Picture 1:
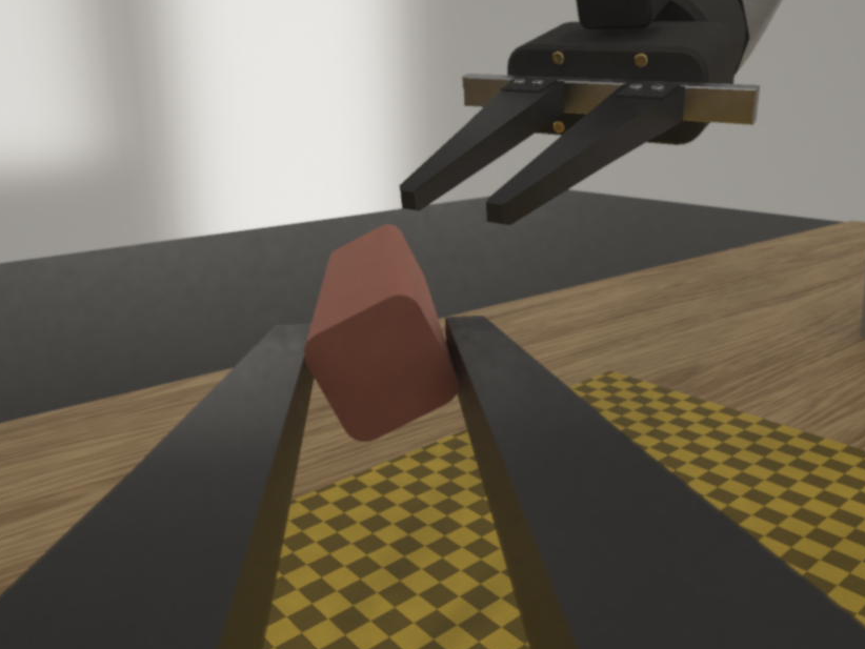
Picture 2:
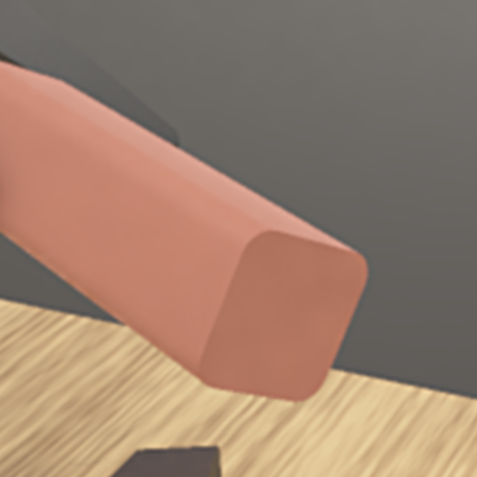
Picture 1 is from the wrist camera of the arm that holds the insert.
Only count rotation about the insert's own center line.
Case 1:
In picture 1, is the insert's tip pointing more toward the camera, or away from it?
away
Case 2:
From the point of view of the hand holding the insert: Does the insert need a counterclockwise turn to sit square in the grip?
no
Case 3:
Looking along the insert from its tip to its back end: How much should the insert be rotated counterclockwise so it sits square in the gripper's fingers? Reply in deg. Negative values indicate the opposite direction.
+25
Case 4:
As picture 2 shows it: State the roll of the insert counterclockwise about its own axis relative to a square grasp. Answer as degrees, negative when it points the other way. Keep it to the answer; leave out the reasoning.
-25
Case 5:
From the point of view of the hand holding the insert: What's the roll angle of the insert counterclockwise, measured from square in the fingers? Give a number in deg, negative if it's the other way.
+25
